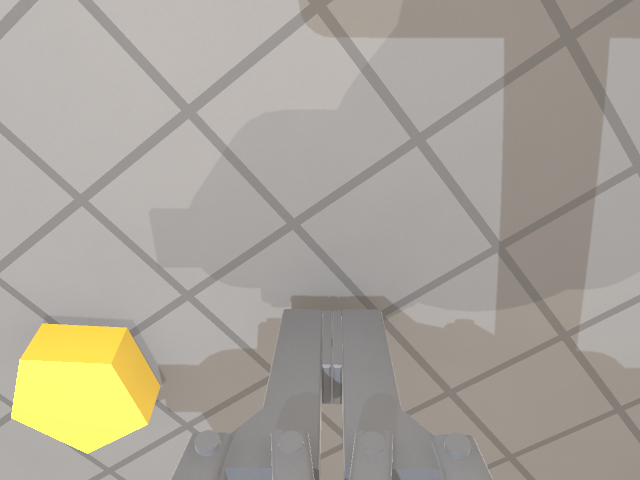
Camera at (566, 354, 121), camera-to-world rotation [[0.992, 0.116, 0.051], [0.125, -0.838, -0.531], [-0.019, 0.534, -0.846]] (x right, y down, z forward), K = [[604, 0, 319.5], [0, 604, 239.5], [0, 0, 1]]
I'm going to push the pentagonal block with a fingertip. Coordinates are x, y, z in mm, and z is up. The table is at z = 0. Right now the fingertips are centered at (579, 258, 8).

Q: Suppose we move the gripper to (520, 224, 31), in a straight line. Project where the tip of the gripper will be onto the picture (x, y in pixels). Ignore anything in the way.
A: (64, 473)

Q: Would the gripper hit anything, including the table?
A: No.
